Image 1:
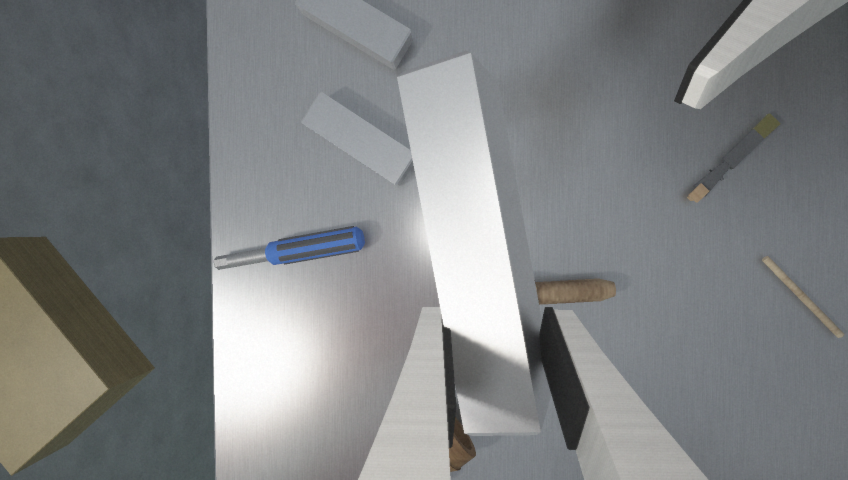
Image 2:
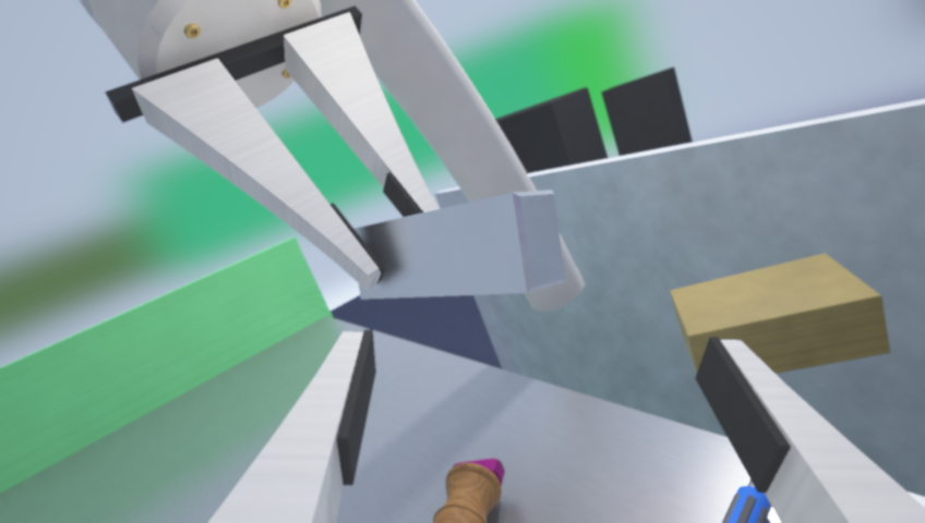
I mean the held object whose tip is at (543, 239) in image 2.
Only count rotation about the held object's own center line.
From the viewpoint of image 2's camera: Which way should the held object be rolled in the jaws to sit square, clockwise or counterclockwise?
Counterclockwise
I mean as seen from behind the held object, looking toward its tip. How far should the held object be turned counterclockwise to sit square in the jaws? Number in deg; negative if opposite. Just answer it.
-22
